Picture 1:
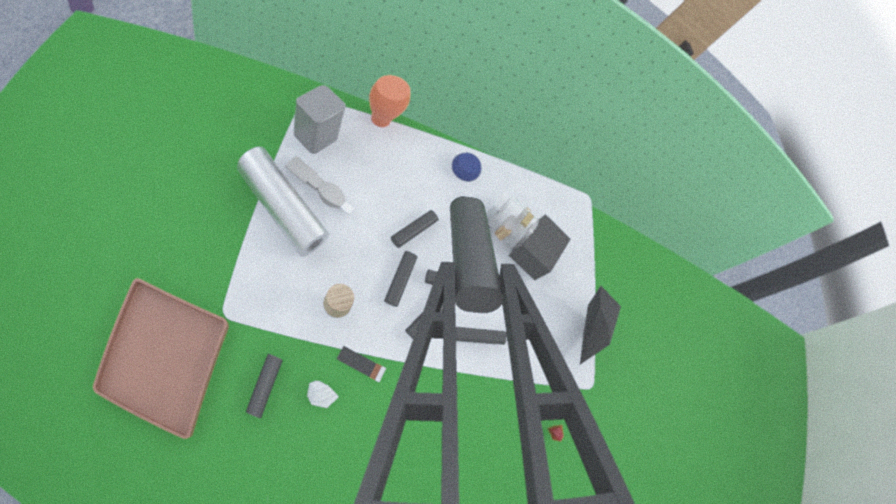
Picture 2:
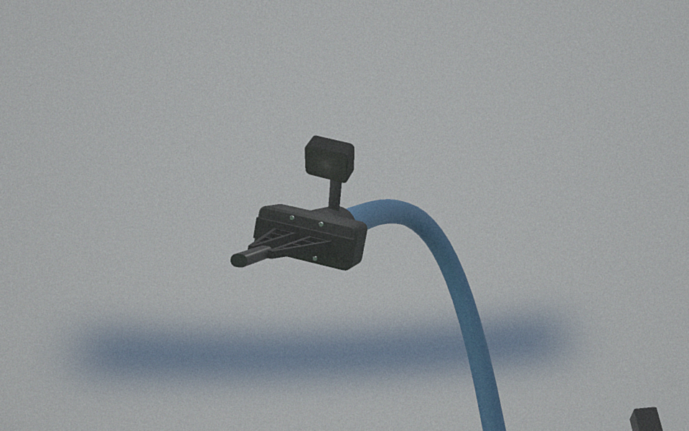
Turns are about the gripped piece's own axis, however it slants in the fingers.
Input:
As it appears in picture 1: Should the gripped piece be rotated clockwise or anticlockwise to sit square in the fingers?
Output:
anticlockwise
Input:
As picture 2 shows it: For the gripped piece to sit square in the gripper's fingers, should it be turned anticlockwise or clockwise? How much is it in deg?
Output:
clockwise, 7°
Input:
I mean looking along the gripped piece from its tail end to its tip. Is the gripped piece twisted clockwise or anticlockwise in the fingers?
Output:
clockwise
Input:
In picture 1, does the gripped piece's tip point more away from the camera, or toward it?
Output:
away
